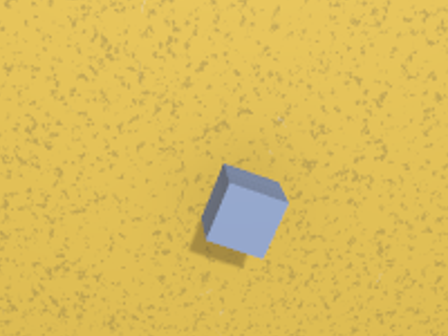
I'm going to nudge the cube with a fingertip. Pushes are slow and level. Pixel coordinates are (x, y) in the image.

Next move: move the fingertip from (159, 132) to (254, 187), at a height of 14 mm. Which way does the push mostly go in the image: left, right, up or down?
right

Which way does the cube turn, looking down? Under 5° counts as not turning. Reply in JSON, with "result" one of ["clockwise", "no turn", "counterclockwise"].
{"result": "clockwise"}
